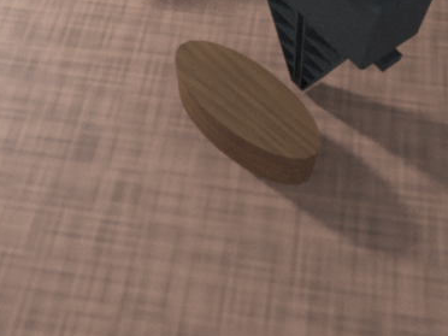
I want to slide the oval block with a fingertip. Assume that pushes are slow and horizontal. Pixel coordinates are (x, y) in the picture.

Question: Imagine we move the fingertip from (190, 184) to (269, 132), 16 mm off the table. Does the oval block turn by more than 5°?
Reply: Yes

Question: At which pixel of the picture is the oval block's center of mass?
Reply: (244, 111)

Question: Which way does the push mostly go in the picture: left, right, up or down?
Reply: right
